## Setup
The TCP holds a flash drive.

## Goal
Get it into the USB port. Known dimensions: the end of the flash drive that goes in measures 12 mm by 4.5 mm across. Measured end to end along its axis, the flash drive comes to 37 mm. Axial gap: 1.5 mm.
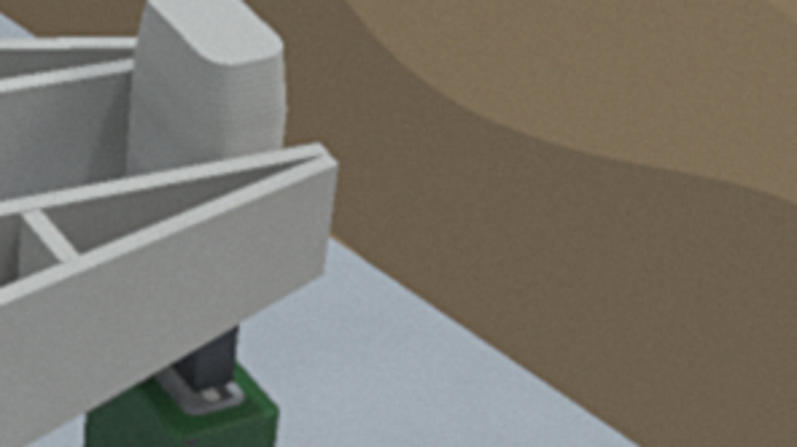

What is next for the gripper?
It's lined up and straight, so push it straight in.

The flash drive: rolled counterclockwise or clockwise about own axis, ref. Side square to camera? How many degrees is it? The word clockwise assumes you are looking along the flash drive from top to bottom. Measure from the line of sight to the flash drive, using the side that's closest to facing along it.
counterclockwise, 32°

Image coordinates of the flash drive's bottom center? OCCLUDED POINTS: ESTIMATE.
(184,355)

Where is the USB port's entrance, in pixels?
(184,368)

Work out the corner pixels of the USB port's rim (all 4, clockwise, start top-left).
(133,339), (175,327), (235,397), (193,409)

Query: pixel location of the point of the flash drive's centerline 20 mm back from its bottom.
(199,184)

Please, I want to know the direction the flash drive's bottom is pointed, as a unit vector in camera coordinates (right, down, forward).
[-0.11, 0.74, 0.67]

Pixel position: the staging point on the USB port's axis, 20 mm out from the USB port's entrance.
(199,198)

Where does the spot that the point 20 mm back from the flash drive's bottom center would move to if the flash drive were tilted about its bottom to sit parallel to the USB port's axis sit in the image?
(199,184)

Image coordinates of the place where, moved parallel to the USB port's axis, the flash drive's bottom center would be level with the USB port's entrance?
(183,367)
